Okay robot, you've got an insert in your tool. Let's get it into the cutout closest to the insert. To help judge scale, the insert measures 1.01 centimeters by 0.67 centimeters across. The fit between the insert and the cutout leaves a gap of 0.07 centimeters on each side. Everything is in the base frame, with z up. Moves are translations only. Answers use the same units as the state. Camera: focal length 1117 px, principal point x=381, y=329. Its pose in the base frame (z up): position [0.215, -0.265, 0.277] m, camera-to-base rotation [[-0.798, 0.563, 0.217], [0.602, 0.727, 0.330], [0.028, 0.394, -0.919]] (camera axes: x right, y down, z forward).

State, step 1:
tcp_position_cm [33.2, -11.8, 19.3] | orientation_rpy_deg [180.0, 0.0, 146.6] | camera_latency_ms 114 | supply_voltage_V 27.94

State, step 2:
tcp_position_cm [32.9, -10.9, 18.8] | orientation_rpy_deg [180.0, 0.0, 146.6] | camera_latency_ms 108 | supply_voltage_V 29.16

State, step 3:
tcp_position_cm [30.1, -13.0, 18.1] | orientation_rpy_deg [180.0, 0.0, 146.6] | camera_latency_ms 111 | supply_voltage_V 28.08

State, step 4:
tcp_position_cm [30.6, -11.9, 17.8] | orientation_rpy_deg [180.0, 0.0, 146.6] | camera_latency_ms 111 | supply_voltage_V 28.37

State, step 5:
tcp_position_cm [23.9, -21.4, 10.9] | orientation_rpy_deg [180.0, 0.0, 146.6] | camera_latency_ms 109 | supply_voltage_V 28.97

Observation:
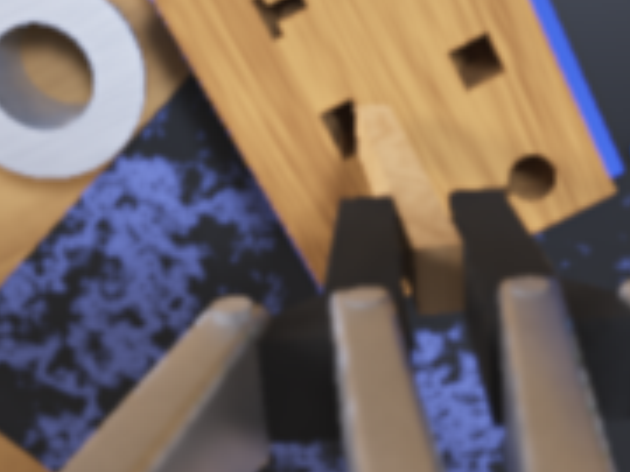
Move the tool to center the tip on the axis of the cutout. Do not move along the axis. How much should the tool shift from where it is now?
[0.5, -0.2, 0.0]

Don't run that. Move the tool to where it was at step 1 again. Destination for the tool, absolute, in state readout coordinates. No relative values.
[33.2, -11.8, 19.3]
